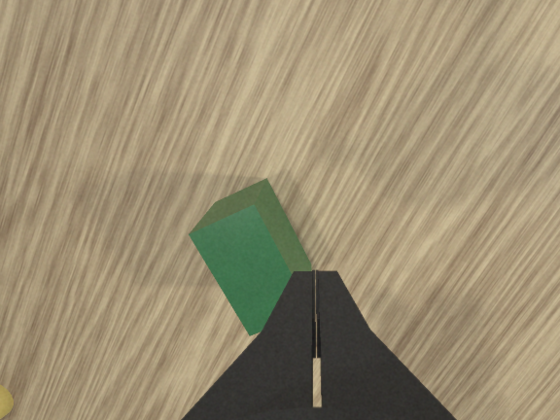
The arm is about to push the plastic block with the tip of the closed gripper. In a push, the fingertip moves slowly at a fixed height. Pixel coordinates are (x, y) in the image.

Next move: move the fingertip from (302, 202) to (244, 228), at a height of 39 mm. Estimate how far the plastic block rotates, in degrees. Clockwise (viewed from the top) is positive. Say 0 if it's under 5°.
-35
